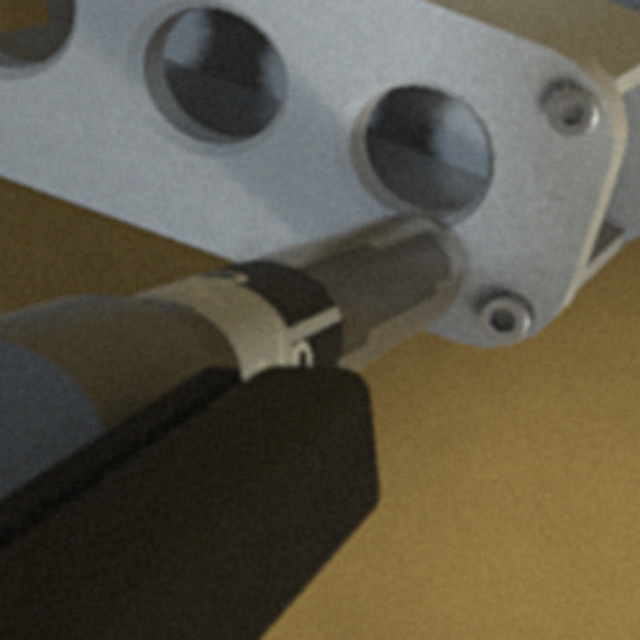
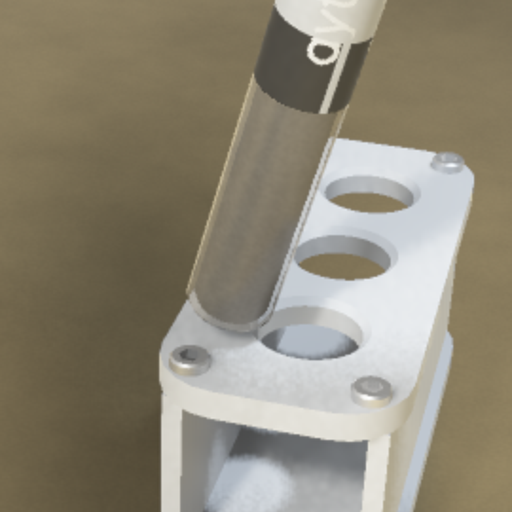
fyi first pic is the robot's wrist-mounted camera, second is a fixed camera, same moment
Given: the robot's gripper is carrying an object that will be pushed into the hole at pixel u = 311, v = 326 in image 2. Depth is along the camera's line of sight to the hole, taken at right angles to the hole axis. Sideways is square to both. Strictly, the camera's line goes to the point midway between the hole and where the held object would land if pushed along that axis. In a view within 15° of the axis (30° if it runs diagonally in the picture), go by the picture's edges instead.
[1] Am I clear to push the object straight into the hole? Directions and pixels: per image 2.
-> Not yet. Swing the object's rear end 13° left and 9° farther from the camera, pivoting on its leading end. Move the object 12.4 mm right and 1.5 mm farther from the camera. Then slide it straight in.
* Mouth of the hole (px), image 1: [414, 155]
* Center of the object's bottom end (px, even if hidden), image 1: [403, 272]
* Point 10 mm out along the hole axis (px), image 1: [368, 180]
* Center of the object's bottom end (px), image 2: [228, 304]
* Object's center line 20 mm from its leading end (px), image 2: [264, 199]
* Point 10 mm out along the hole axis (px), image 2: [315, 268]
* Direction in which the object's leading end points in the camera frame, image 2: [-0.27, 0.73, 0.62]
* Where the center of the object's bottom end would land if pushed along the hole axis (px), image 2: [228, 327]
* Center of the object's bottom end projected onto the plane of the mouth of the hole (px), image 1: [420, 260]
